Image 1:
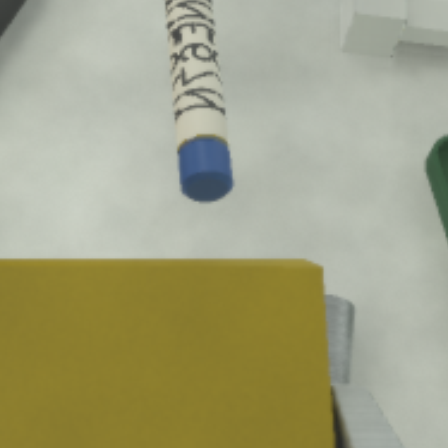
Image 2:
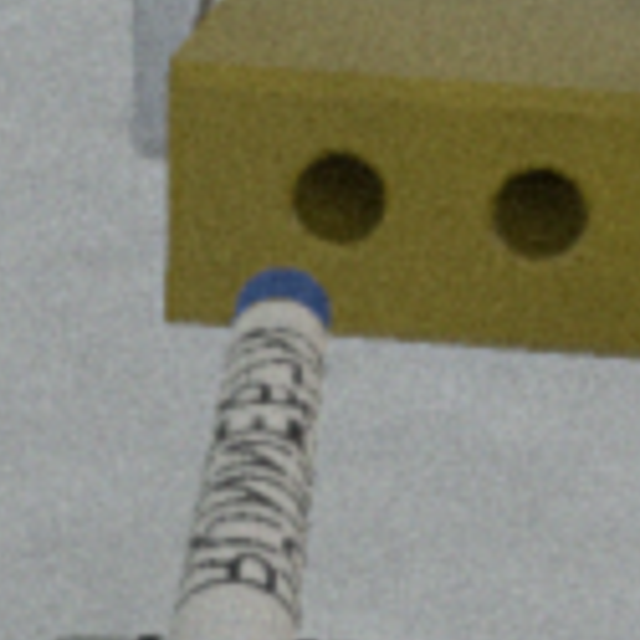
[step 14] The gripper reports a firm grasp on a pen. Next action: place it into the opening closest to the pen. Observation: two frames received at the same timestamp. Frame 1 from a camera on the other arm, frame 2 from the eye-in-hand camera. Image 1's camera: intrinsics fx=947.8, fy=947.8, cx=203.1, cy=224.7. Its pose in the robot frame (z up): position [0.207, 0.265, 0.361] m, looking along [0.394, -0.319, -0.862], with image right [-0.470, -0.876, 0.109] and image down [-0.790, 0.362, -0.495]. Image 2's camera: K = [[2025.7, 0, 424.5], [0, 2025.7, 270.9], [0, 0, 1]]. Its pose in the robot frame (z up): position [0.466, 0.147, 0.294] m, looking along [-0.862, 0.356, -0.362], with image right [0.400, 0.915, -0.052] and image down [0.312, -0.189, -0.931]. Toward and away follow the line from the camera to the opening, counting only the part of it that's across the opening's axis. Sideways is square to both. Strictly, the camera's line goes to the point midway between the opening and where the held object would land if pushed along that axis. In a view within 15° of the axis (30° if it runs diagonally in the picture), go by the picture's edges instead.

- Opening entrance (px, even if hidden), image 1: (190, 290)
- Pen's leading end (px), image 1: (207, 190)
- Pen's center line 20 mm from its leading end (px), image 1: (198, 104)
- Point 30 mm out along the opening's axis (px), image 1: (191, 138)
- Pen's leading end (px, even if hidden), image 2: (284, 306)
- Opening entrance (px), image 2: (338, 202)
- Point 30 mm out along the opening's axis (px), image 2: (303, 289)
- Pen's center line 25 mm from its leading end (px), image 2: (267, 418)
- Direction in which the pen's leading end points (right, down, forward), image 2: [0.00, -0.40, 0.92]
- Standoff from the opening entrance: 22 mm
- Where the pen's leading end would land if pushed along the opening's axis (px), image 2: (311, 241)
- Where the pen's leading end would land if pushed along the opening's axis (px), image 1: (207, 301)
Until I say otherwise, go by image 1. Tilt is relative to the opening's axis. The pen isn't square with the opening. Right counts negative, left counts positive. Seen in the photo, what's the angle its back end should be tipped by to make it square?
-5°
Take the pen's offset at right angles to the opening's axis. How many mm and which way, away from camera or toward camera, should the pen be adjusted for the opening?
5 mm toward the camera.
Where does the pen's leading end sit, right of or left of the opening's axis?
Right
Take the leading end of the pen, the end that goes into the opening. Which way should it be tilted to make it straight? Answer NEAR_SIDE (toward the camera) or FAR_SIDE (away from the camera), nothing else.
FAR_SIDE
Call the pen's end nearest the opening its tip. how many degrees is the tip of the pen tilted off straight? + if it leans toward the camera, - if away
+4°
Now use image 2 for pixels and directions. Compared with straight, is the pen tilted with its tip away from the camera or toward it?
It's tilted with its tip toward the camera.
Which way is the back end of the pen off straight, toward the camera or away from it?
Away from the camera, by 3°.
